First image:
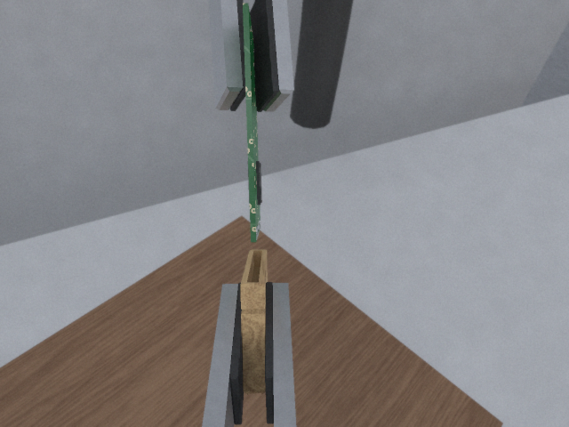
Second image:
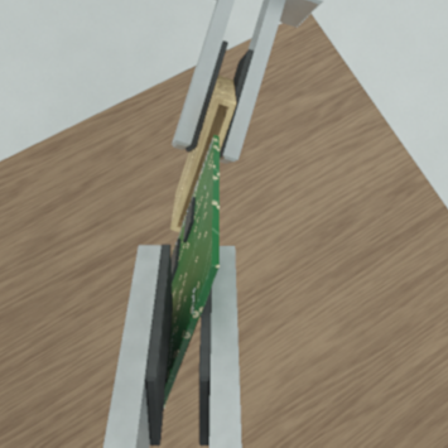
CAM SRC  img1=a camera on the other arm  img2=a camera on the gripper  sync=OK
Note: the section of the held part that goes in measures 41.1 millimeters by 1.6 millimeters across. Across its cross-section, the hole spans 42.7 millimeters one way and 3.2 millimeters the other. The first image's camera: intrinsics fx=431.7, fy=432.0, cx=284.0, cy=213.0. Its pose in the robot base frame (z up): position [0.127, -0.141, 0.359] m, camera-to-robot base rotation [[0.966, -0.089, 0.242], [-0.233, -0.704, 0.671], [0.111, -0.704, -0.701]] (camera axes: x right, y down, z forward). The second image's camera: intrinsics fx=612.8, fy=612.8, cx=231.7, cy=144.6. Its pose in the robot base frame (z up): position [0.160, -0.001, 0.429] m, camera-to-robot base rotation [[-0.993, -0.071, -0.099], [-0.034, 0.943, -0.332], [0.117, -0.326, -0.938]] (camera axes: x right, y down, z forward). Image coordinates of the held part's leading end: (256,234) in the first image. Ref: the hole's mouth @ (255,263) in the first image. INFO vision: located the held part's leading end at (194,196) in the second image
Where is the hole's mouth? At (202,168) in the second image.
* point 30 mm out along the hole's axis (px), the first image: (253,170)
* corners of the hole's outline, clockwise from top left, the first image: (253,250), (262,250), (258,282), (246,282)
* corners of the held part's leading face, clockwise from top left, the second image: (213,134), (219,136), (177,253), (172,251)
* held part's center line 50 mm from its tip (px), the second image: (186,299)
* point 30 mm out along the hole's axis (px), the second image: (199,210)
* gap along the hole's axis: 8.8 mm
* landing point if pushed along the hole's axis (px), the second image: (195,184)
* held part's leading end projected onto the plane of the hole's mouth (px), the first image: (256,259)

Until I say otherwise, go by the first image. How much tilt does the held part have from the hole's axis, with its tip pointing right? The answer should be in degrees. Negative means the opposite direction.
1

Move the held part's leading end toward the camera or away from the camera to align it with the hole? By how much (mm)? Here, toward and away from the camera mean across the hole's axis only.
toward, 5.7 mm

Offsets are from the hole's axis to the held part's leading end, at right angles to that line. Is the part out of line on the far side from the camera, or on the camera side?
On the far side from the camera, 5.7 mm.

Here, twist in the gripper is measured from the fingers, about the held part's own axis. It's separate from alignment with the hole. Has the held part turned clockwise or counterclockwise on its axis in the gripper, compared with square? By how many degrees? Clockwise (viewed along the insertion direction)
clockwise, 18 degrees

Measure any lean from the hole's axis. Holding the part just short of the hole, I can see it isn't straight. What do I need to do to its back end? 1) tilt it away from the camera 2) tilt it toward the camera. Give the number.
2

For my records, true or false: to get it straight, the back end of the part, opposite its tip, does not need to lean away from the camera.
True

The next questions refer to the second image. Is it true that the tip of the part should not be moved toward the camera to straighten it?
Yes

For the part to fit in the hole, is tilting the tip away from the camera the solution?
Yes
